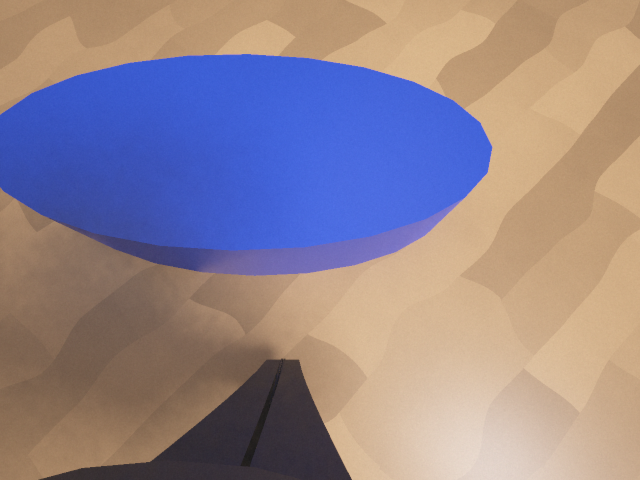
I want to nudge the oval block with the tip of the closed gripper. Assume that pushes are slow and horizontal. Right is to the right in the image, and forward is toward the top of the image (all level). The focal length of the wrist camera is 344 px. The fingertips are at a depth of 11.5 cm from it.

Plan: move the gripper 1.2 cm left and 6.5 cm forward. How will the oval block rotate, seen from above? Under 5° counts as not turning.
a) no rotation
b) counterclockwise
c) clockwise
a

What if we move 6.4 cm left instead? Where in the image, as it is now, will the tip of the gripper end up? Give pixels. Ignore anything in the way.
[90, 384]
